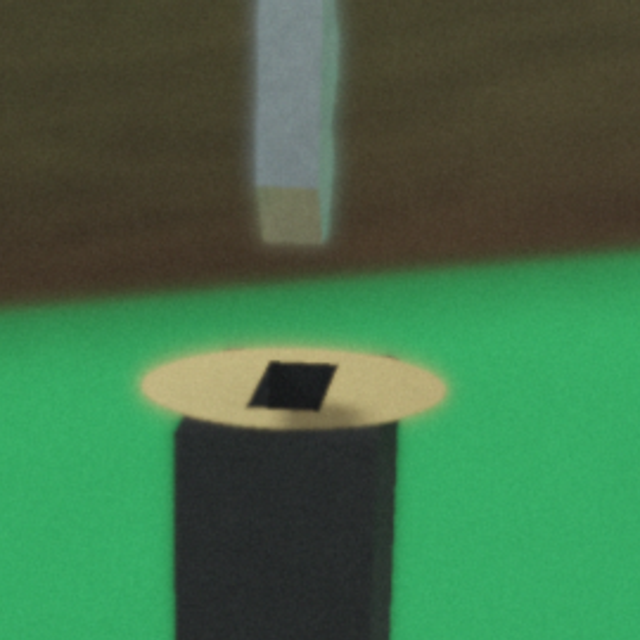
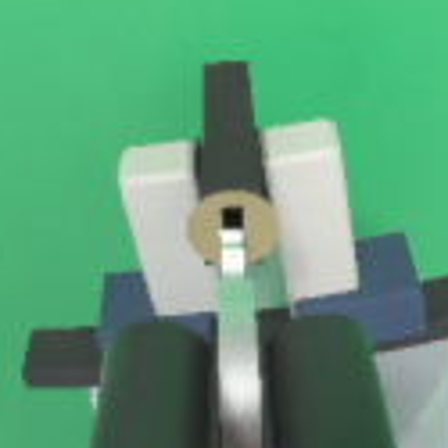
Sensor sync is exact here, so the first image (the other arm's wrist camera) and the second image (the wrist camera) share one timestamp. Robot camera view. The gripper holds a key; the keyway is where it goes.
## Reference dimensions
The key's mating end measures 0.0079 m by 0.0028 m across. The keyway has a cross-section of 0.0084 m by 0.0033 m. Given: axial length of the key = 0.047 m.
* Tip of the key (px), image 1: (295, 239)
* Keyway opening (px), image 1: (293, 386)
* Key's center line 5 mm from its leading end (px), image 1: (298, 123)
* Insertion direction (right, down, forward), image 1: [-0.01, 0.89, 0.45]
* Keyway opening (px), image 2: (233, 229)
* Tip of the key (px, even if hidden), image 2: (231, 238)
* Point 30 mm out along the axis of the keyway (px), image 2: (238, 356)
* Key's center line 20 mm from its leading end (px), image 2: (235, 323)
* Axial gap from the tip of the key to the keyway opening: 6.1 mm
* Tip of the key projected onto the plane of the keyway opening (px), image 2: (230, 216)
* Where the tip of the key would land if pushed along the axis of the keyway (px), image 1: (293, 372)
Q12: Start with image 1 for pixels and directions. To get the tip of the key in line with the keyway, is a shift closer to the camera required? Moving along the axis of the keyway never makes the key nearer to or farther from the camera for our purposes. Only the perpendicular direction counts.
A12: Yes
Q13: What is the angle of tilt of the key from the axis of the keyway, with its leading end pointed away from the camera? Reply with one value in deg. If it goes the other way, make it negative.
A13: 0
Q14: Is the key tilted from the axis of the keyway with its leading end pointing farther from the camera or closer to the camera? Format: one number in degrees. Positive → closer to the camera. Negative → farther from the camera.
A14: 0
